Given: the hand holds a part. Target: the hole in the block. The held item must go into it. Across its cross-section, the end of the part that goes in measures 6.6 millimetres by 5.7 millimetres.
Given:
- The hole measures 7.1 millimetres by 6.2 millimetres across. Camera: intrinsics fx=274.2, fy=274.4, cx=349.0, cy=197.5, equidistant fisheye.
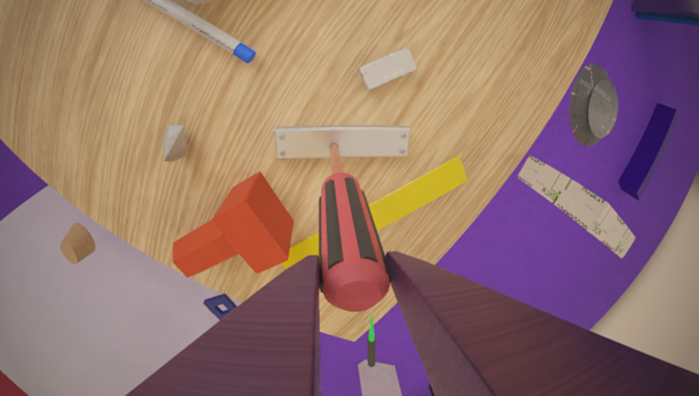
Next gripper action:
It's lined up and straight, so push it straight in.
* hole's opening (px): (334,147)
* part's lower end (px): (334,147)
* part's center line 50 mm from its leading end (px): (338,174)
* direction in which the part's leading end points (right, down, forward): [-0.09, -0.45, 0.89]
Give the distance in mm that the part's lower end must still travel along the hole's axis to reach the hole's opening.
Unclear from this far: about 0 to 13 mm. A closer look would settle it.
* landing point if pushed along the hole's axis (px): (334,147)
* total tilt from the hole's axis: 0 deg
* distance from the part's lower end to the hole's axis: 0.0 mm
